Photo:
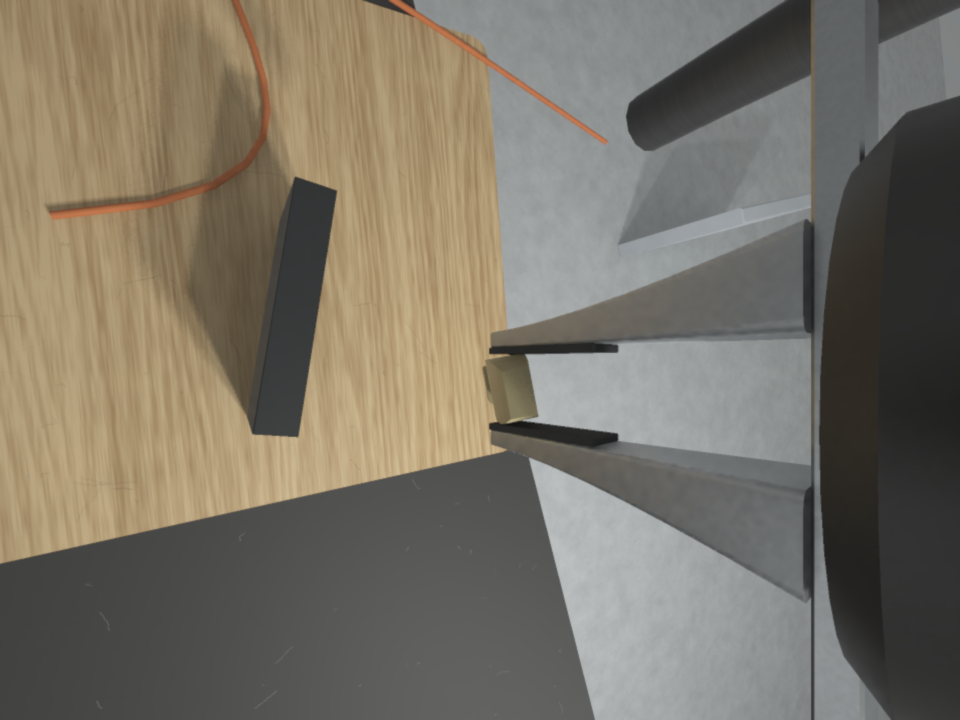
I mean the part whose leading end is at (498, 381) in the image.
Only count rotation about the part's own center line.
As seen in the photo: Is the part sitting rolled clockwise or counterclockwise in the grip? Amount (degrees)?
11 deg counterclockwise
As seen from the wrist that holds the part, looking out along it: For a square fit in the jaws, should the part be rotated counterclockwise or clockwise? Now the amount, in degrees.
11 deg clockwise
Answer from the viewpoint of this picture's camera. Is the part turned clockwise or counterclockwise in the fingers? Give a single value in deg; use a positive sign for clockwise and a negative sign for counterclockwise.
-11
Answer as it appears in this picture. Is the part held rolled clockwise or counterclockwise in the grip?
Counterclockwise
